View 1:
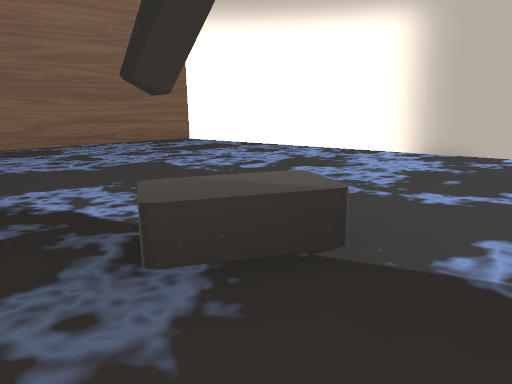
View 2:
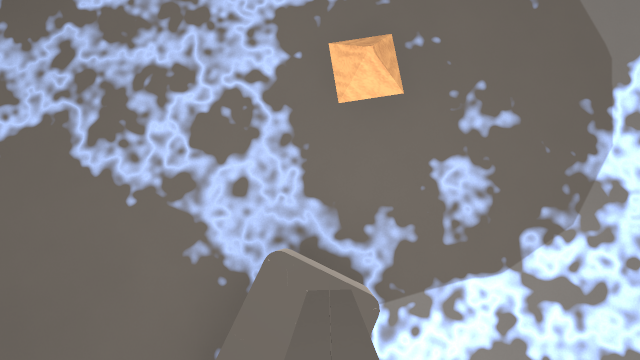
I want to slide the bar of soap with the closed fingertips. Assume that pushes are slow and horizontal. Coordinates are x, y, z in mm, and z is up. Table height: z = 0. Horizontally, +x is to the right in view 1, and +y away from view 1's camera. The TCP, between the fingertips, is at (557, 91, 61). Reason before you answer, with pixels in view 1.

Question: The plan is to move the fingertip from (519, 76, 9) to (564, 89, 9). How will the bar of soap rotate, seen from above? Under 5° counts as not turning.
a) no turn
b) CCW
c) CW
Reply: Center of mass: (238, 210)
Path: (37, 236) to (169, 224)
Looking along the push, its line passes 1 mm right of the center of mass.
That leaves almost no lever to turn it.
Answer: a
